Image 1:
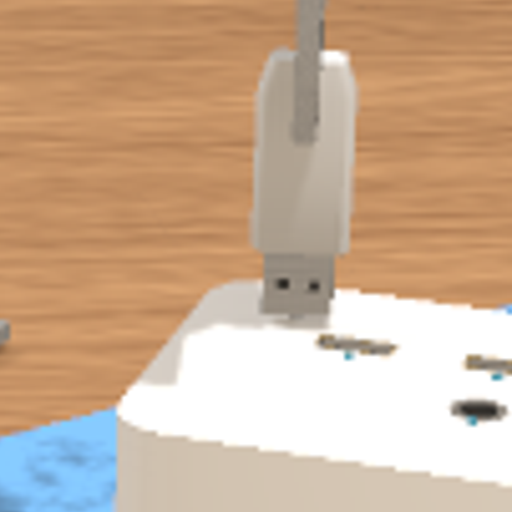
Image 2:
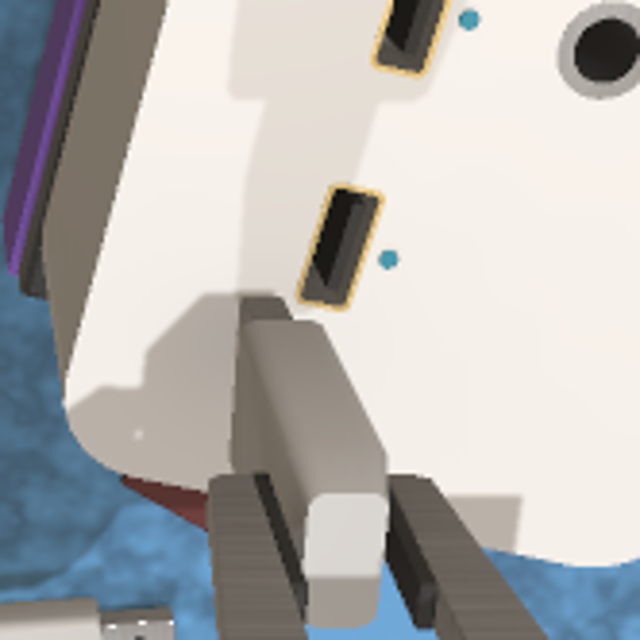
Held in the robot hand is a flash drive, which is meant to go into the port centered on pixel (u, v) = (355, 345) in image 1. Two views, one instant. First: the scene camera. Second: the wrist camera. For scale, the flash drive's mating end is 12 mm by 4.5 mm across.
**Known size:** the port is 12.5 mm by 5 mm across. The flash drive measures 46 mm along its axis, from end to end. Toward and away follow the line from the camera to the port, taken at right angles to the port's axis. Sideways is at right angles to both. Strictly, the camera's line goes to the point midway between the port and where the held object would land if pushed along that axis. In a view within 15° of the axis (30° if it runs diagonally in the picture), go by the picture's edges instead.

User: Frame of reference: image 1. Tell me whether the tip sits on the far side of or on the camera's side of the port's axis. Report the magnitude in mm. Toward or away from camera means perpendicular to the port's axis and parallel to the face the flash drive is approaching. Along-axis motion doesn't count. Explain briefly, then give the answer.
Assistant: Image 1: tip at (297, 311), port at (355, 345)
Image 2: tip at (257, 349), port at (339, 248)
Let g be the gap along the axis, d the offset away from image 1's camera, and s the offset to the right in image 1
s ≈ -10.2 mm
In image 1 it looks 5.3 mm out along the axis: 0.93 g + 0.38 d = 5.3
In image 2 it looks -12.4 mm across the axis (right is positive): -0.85 d + 0.52 s = -12.4
Solving: g = 2.3 mm, d = 8.3 mm
So: Far side, 8.3 mm
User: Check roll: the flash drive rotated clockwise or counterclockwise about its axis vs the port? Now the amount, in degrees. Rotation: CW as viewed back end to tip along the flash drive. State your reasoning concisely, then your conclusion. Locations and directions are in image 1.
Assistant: Across its tip, its midline runs from (262, 309) to (332, 313)
Matched to the port, that would run from (263, 306) to (331, 316)
So it's rolled about 12° counterclockwise
So: Counterclockwise, 12°
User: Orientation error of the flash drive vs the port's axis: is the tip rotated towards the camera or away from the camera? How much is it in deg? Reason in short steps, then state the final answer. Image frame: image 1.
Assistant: If it were straight, the flash drive would be seen about 68° from end-on
It's seen about 68° from end-on
Its back end leans 68 - 68 = 0°
So: 0°
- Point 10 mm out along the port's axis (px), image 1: (358, 290)
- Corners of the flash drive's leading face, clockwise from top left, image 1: (262, 304), (332, 308), (331, 318), (261, 314)
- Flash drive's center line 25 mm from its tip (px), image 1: (303, 174)
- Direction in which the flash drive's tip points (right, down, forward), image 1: [-0.03, 0.94, 0.35]
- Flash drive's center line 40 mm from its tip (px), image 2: (329, 528)
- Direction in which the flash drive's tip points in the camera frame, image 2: [0.00, -0.40, 0.92]
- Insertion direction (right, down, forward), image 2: [0.00, -0.40, 0.92]
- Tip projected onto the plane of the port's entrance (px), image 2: (254, 340)
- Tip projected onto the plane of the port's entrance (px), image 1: (296, 324)
